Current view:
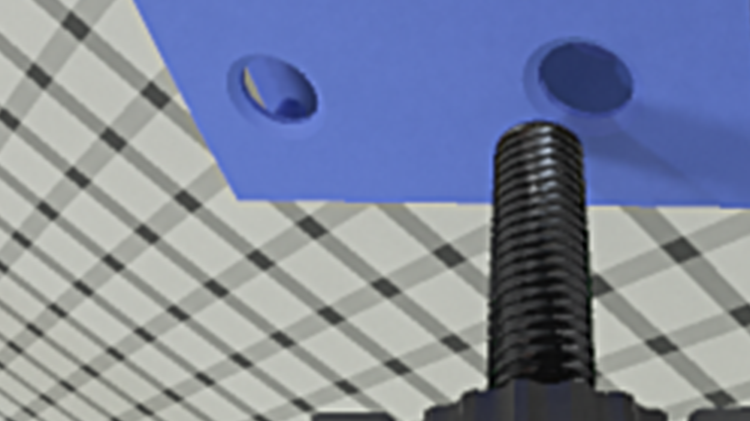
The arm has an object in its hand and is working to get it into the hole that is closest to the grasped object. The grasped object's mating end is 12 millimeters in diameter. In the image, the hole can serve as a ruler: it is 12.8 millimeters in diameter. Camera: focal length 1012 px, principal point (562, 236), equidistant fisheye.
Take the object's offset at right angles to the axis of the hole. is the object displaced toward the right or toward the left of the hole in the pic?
toward the left

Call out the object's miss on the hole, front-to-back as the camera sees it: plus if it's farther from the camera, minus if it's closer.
+6.2 mm

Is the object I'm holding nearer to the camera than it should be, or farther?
It's farther than it should be.

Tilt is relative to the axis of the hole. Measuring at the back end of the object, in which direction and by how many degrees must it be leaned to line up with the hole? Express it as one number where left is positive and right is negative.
+14°
